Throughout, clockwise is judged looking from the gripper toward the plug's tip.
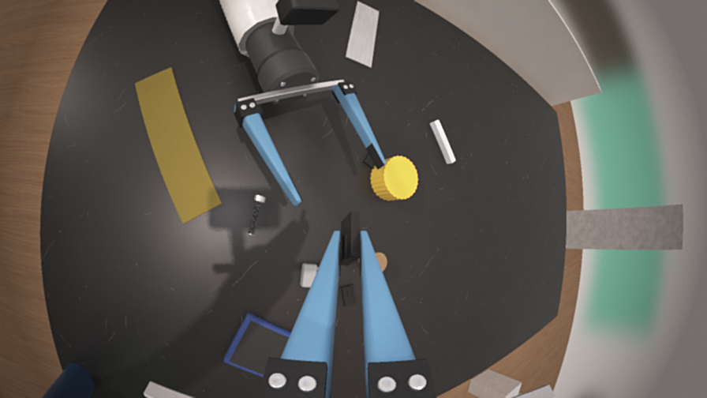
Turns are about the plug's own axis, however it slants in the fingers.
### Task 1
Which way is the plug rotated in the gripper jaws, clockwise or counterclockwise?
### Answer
clockwise

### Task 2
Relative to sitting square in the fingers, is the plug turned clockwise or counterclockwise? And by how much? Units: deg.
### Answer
25° clockwise
